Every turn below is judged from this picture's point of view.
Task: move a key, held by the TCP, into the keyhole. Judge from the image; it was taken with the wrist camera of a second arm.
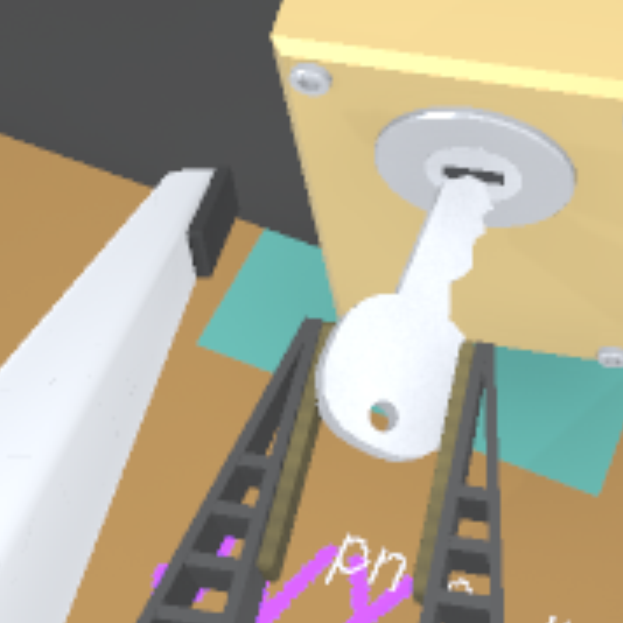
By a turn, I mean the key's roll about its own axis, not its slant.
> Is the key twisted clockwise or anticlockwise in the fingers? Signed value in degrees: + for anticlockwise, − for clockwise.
-28
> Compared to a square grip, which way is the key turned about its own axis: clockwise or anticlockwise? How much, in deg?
28 deg clockwise
